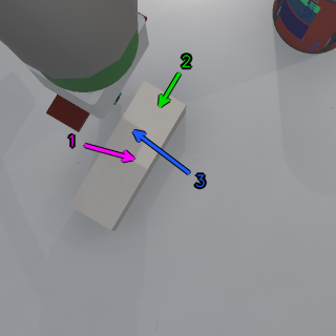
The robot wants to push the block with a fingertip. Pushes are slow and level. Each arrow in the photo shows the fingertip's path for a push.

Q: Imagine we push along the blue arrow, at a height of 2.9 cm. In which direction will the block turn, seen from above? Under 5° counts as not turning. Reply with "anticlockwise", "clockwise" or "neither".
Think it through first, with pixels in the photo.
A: The push goes from (188, 172) to (134, 132).
In the photo, it goes mostly left.
The center of mass is at (129, 157).
The push's line passes above the center of mass.
Pushing left, above the center of mass, turns it counterclockwise.
Answer: anticlockwise
